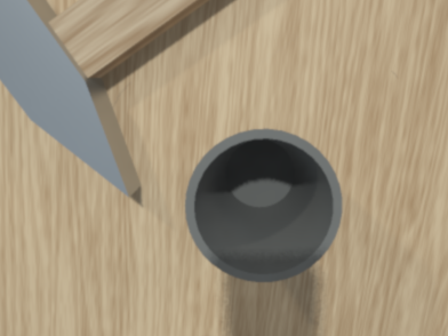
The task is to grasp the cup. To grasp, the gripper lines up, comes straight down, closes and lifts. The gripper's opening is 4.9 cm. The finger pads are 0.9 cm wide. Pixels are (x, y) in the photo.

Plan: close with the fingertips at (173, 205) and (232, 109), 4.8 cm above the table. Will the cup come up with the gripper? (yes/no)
no
